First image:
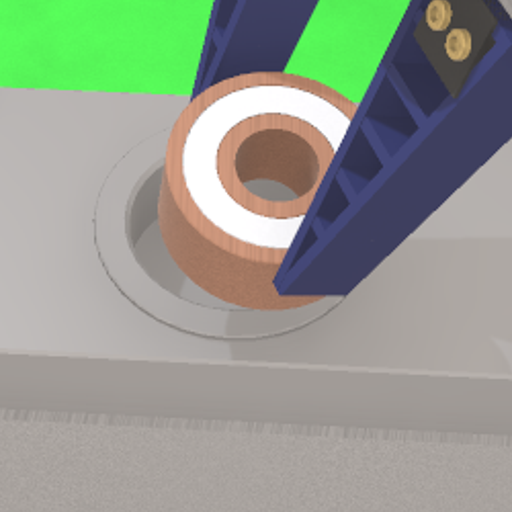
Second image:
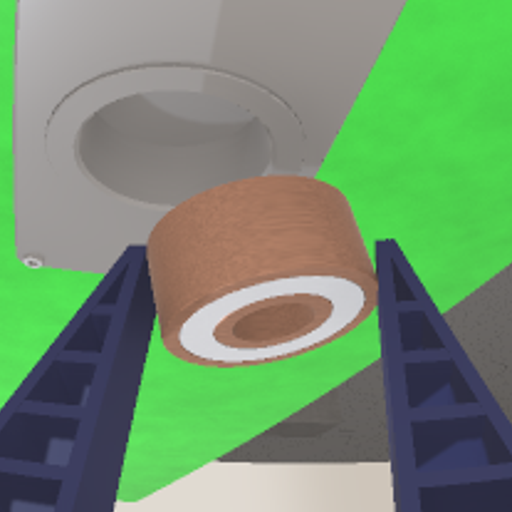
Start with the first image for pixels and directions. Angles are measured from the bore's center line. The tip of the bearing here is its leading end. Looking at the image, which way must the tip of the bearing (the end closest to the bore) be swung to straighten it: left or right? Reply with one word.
right
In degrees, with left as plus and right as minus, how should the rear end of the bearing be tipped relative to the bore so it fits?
+4°
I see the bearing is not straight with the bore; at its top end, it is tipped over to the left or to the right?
It is tipped to the right.
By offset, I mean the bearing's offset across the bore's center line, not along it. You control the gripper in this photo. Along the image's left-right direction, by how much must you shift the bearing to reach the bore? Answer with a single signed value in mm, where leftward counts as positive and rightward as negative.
+7 mm
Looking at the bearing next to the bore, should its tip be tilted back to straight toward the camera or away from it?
Its tip should be tilted back toward the camera.
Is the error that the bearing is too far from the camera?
No
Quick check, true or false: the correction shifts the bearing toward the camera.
False
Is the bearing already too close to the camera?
Yes
